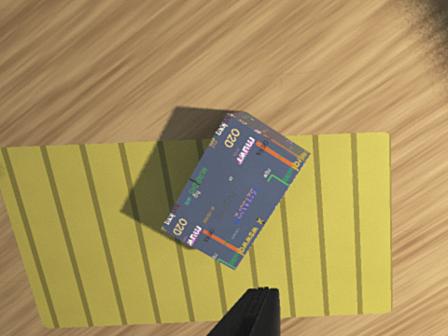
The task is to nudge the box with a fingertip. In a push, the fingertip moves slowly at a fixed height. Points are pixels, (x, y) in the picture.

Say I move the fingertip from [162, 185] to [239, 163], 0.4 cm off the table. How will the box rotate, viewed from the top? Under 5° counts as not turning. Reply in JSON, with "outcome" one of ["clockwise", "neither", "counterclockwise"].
{"outcome": "clockwise"}

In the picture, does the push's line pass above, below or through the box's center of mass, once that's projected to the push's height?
Above it

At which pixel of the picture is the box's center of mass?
[240, 188]
